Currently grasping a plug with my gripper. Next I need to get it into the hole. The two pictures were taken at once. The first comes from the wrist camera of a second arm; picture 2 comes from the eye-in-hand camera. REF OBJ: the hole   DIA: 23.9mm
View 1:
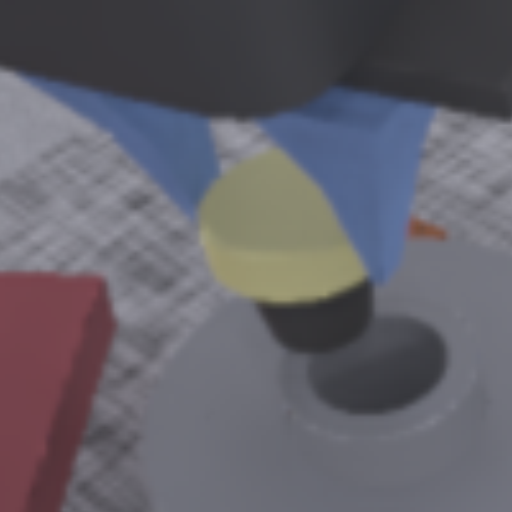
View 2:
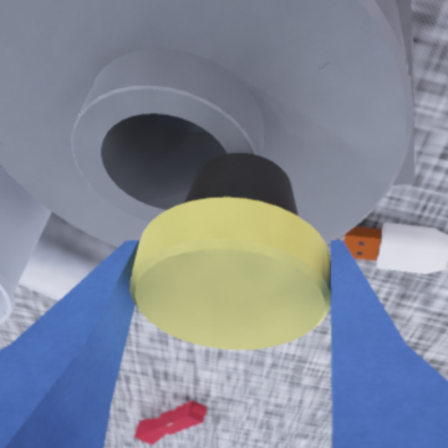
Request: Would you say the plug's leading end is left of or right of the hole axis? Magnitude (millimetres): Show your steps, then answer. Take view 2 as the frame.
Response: Leading end at [244, 188], hole at [167, 166]
Gap along the axis ≈ 1.4 mm
Pushed straight in, it lands at [244, 183]
Its miss has a component of 78.9 px right
Scale that way ≈ 5.41 px/mm
Offset = 78.9 / 5.41 = 14.6 mm
Answer: right, 14.6 mm
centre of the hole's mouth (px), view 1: [377, 362]
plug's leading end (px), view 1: [320, 318]
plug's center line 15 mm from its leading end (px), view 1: [305, 250]
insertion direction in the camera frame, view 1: [0.09, 0.78, 0.61]
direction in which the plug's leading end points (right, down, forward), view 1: [0.08, 0.81, 0.58]
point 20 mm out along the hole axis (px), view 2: [145, 248]
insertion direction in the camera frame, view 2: [0.00, -0.77, 0.64]
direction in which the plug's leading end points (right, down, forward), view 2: [-0.01, -0.79, 0.61]
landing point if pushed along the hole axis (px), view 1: [322, 324]
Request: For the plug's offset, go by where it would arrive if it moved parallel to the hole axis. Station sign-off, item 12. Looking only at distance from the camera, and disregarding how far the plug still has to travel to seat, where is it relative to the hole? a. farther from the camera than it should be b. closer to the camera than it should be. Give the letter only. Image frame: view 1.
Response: a
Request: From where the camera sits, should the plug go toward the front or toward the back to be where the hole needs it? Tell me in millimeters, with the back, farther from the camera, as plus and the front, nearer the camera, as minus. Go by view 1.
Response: -12.4 mm
